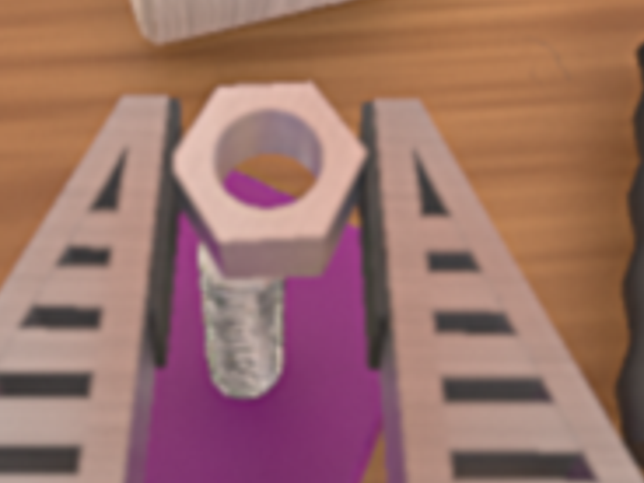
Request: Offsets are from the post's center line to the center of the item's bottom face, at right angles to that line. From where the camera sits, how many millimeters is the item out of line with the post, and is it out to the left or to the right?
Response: 2.4 mm, to the right
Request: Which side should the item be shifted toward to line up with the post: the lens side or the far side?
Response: the far side
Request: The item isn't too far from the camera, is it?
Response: No, it isn't.
